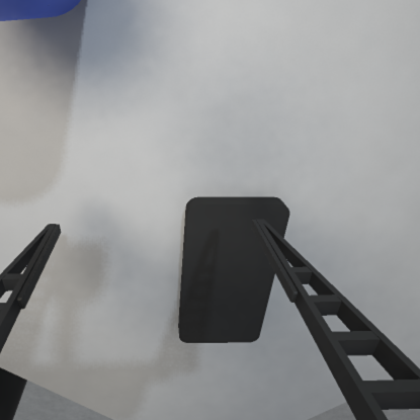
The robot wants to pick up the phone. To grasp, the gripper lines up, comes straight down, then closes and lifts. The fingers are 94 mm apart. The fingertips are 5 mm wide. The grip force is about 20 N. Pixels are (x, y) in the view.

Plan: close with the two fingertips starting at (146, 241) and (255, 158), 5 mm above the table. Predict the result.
A finger catches its edge, and pushes it aside.
